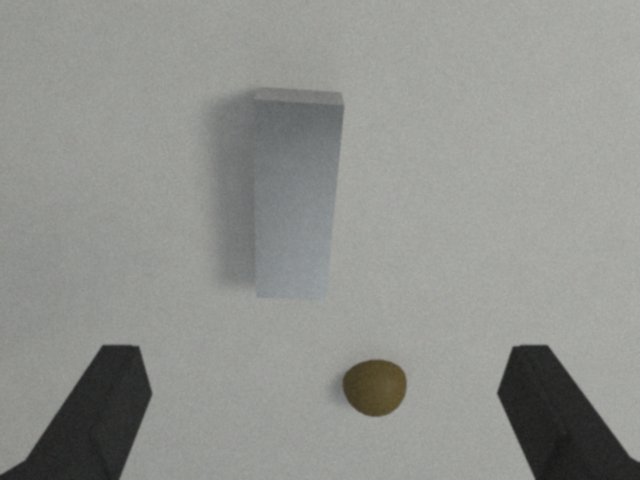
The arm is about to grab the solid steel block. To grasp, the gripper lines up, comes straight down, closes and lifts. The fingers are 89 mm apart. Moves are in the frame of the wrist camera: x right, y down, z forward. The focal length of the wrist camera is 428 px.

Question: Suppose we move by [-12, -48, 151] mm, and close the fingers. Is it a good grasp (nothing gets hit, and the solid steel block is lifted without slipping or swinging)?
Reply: Yes

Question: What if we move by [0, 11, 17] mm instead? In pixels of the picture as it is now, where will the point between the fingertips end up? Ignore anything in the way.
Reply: [325, 389]

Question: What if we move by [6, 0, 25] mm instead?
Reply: [343, 344]
